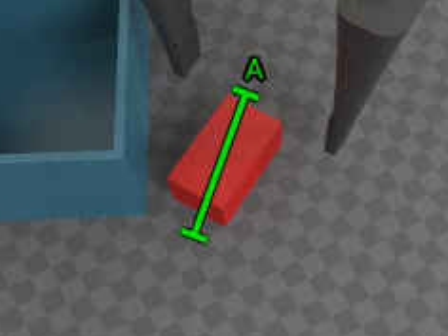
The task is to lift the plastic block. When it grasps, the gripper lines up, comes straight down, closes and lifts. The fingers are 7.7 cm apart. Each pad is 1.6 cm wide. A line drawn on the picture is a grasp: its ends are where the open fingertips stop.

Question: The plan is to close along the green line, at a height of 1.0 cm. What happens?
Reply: It's held firmly, and lifts cleanly.
